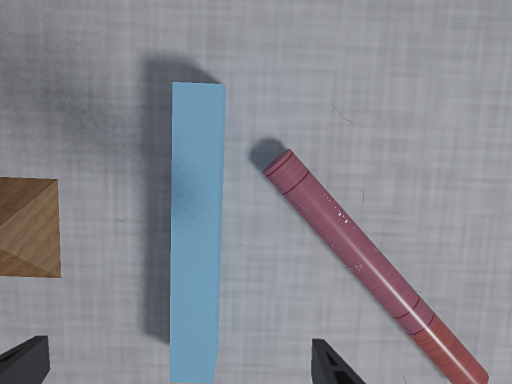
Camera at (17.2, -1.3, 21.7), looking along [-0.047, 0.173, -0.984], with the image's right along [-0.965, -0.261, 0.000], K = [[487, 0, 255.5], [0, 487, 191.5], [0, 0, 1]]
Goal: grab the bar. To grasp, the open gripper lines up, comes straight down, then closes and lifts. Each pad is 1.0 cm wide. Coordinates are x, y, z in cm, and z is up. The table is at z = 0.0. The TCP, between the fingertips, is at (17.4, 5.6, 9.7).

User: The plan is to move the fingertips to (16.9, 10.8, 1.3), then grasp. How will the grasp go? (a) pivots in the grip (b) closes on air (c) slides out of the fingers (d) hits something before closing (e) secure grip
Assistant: e
